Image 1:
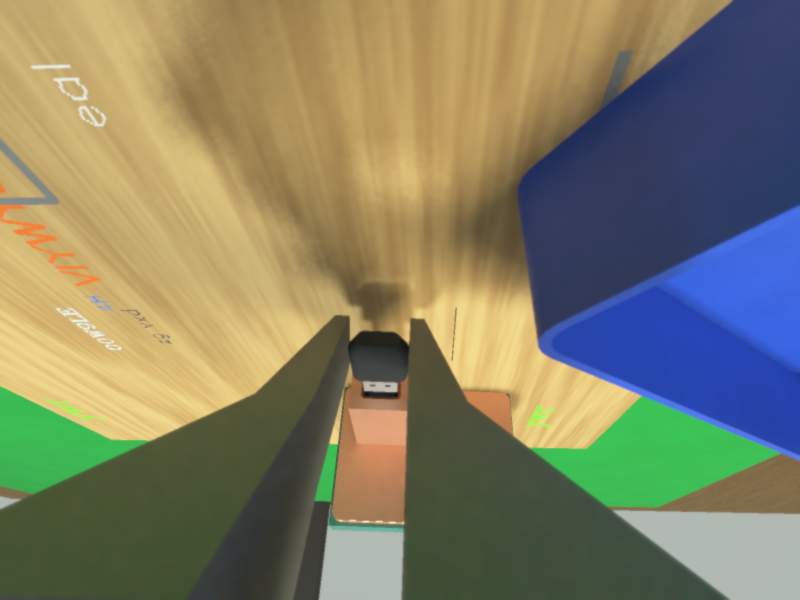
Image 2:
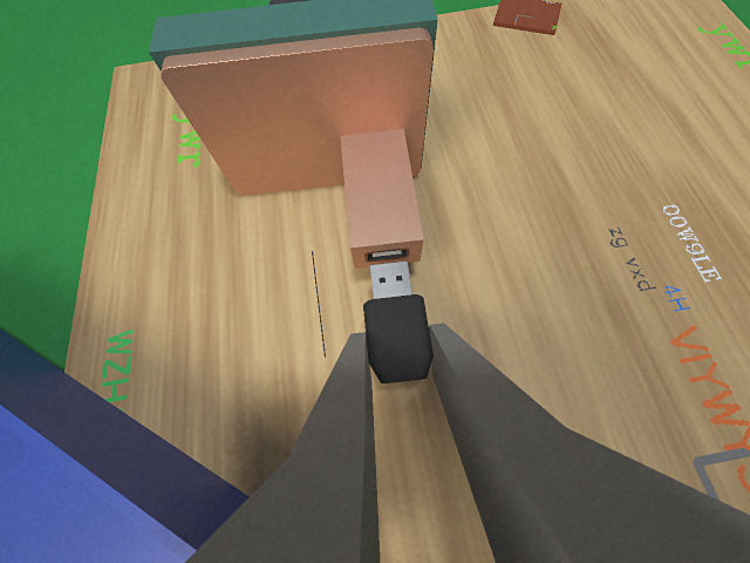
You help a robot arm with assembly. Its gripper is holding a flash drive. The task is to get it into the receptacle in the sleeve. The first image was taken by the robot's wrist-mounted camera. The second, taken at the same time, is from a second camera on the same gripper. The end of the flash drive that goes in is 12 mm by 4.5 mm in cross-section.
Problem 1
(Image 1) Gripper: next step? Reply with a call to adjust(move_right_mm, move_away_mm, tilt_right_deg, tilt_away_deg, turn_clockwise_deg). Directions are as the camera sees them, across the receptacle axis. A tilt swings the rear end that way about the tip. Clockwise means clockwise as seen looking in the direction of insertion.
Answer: adjust(0.0, 0.0, 0, 0, 0)
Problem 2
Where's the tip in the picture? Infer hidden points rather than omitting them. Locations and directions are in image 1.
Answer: (381, 385)
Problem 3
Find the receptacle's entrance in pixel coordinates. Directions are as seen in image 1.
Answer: (381, 389)
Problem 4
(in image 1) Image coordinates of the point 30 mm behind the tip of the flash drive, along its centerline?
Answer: (378, 348)
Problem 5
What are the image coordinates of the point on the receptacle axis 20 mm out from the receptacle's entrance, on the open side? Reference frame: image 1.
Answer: (379, 367)
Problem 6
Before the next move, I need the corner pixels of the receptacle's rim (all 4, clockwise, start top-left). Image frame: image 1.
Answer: (364, 382), (398, 383), (398, 397), (363, 395)
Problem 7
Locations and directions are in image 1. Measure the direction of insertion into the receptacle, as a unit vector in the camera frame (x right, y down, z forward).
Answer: [-0.03, 0.55, 0.84]
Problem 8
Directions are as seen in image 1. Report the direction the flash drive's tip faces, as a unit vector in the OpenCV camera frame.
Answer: [-0.03, 0.55, 0.84]
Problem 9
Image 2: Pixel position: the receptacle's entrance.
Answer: (387, 255)
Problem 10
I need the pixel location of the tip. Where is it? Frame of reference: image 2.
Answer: (388, 265)
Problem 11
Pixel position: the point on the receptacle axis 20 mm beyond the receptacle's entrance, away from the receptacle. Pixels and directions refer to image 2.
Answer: (394, 313)
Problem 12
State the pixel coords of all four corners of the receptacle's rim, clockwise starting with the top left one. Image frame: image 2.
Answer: (367, 253), (406, 249), (406, 256), (368, 260)
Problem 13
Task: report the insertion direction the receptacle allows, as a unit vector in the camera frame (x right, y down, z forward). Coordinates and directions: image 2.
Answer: [-0.10, -0.91, 0.39]
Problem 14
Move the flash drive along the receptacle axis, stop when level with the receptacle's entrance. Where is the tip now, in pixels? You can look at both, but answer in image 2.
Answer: (387, 255)
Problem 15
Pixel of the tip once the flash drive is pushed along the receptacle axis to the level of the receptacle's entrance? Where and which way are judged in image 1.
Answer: (381, 389)
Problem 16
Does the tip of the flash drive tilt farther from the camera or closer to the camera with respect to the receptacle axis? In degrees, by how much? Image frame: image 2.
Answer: closer, 0.2°
